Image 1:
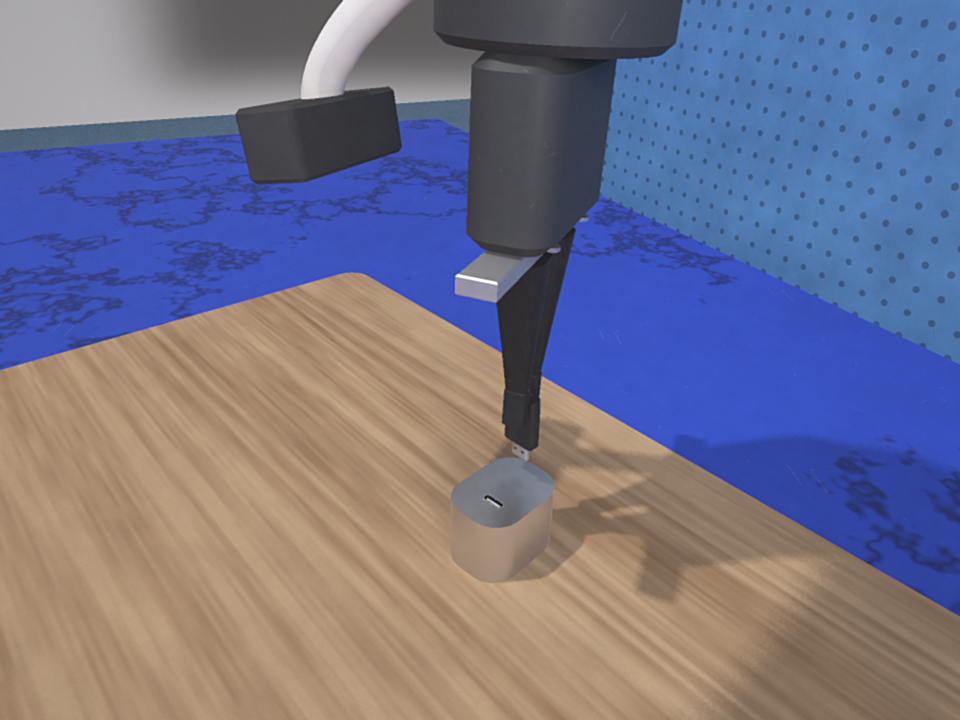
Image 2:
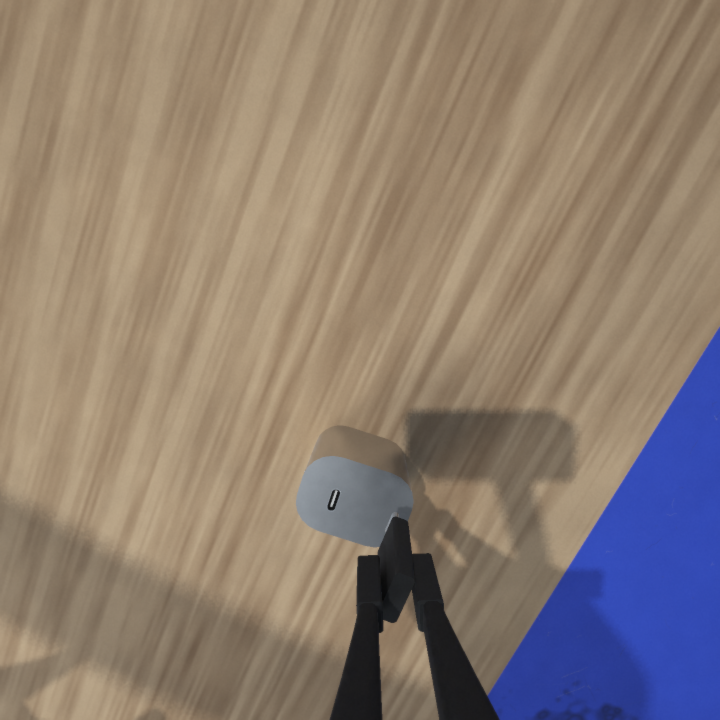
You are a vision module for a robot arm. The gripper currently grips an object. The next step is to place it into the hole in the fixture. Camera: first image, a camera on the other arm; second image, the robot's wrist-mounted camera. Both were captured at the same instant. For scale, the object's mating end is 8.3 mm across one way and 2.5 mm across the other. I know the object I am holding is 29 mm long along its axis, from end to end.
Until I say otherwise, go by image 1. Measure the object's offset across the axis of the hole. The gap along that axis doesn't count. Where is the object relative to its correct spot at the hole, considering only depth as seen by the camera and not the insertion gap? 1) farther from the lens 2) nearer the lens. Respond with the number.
1
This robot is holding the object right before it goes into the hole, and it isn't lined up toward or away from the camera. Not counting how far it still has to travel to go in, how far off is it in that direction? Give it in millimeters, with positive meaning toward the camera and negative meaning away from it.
-18.4 mm
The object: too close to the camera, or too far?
Too far
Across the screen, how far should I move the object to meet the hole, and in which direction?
9.4 mm to the left
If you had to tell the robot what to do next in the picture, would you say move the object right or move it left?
I'd say move it left.
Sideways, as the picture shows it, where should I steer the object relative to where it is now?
Further left
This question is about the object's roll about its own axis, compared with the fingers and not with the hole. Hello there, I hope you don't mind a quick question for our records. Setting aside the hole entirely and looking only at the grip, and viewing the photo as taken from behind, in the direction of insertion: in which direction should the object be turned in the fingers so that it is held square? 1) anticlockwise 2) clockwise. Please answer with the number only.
1
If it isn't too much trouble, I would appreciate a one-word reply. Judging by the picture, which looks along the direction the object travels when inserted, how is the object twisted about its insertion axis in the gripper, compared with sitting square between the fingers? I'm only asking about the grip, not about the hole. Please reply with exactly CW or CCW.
CW
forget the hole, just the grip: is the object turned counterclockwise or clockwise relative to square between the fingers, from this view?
clockwise
